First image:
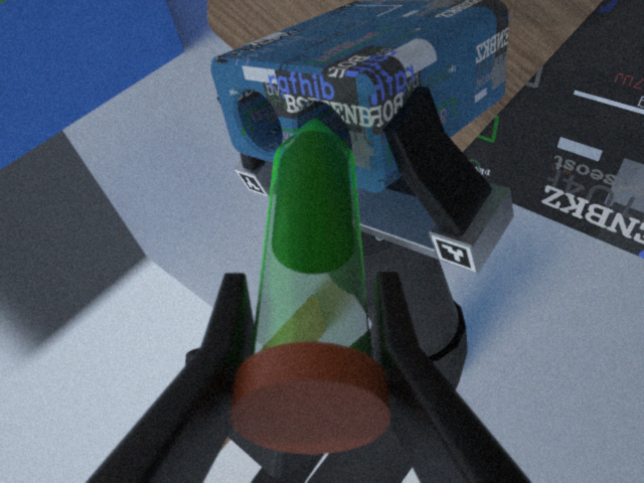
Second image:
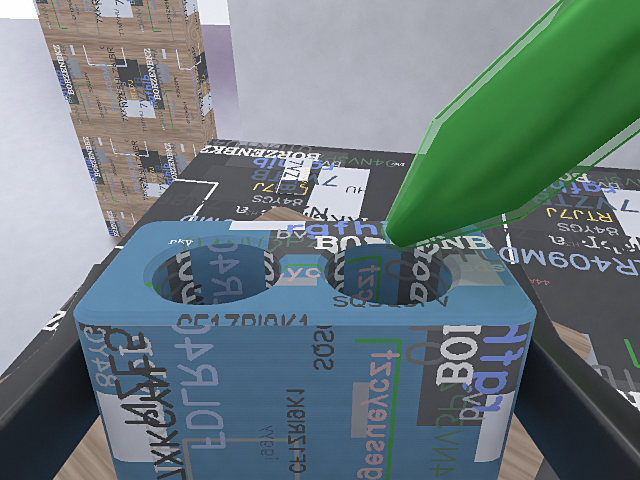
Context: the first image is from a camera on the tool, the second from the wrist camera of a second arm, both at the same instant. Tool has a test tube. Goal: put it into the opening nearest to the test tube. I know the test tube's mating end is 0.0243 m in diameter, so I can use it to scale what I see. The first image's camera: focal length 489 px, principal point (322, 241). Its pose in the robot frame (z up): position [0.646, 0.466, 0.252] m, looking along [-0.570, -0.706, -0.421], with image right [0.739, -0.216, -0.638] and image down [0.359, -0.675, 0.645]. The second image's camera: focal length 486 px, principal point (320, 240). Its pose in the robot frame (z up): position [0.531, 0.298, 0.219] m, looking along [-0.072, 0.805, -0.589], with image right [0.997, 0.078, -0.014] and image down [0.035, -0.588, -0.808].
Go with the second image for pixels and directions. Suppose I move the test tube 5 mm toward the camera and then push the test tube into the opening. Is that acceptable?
No. Swing the test tube's rear end 42° left and 4° away from the camera, pivoting on its tip. Then make that move, and push it straight in.
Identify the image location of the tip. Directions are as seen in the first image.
(314, 127)
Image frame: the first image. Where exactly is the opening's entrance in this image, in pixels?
(320, 137)
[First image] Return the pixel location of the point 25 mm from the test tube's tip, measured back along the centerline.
(314, 172)
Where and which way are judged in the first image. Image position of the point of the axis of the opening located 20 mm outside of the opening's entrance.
(279, 162)
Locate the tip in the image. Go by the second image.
(391, 239)
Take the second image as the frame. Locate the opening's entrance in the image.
(387, 265)
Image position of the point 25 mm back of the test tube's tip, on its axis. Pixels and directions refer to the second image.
(491, 155)
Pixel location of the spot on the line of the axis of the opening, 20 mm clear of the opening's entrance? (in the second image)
(394, 167)
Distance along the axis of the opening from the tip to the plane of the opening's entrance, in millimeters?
3 mm
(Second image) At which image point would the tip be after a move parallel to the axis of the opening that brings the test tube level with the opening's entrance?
(390, 253)
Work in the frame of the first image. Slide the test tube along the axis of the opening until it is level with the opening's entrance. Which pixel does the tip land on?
(321, 123)
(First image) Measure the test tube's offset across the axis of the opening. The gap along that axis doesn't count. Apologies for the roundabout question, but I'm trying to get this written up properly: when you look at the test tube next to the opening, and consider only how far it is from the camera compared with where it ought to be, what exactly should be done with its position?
Move it farther from the camera
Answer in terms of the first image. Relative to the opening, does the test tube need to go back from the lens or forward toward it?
Back from the lens, 4 mm.
